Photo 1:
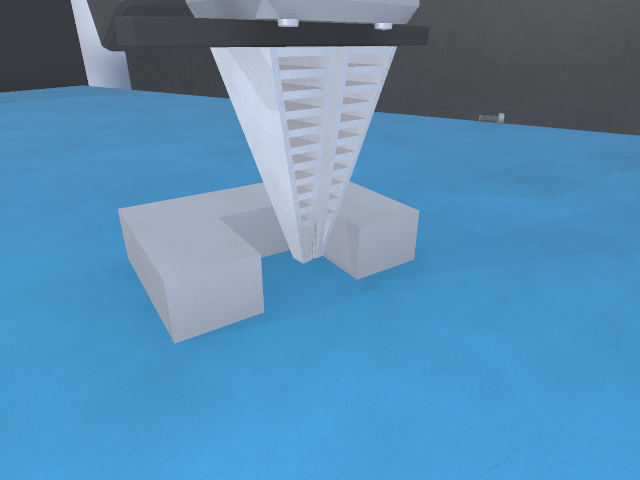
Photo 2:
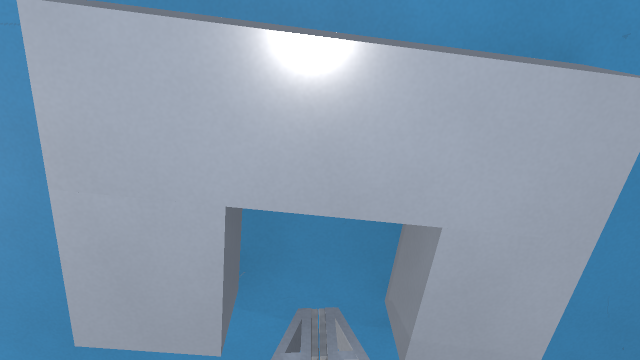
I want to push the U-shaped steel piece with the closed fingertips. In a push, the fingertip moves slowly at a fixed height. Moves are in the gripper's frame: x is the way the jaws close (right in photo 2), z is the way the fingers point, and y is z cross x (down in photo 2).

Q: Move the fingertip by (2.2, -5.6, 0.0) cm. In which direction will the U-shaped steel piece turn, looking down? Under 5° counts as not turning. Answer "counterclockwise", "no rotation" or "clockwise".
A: counterclockwise
